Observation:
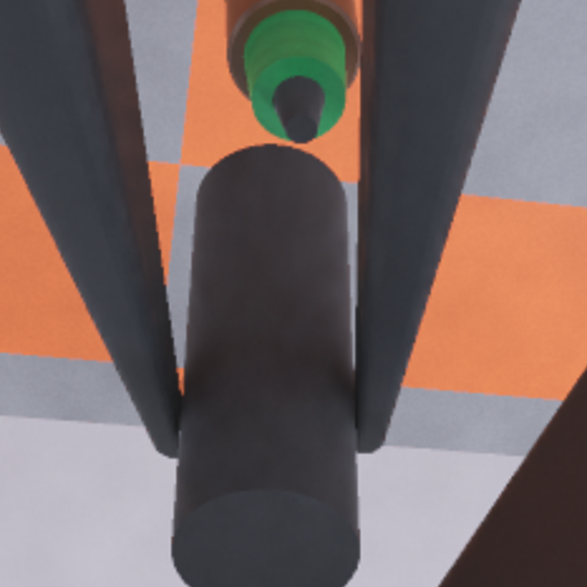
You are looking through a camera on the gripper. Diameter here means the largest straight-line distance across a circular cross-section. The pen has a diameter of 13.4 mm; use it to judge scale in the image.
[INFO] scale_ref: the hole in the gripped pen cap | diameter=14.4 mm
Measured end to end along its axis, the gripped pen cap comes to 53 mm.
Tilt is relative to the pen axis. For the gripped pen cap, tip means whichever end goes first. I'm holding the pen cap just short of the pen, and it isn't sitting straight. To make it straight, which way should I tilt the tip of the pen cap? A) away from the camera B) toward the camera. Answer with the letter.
A
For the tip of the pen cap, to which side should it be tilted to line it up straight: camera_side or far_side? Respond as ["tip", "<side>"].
["tip", "far_side"]
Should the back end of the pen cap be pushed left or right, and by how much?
Right, 3°
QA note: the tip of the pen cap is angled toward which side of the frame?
Right
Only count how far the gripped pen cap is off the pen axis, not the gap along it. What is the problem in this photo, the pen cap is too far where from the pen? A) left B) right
A
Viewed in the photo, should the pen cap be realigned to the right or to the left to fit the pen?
Right
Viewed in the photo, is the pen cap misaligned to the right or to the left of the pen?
Left
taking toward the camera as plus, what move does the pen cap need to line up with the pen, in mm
-1 mm
